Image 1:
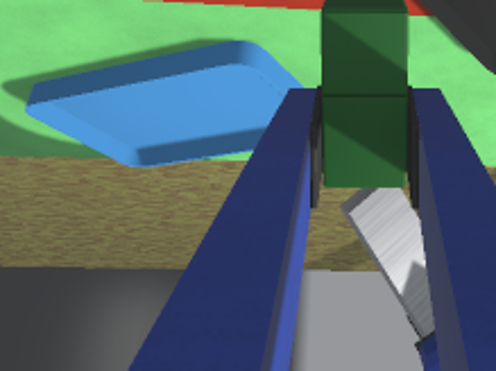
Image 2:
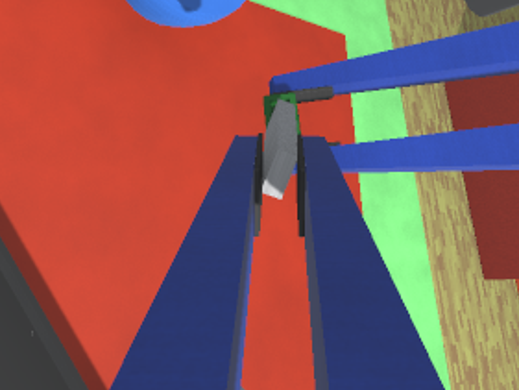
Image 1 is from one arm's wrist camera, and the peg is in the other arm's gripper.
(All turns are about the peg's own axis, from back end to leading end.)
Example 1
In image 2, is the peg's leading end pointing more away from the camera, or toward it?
away

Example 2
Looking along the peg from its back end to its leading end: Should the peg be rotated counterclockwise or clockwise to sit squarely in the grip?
counterclockwise

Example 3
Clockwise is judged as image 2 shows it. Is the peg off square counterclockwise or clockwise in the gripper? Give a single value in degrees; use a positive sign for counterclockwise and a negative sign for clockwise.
-20
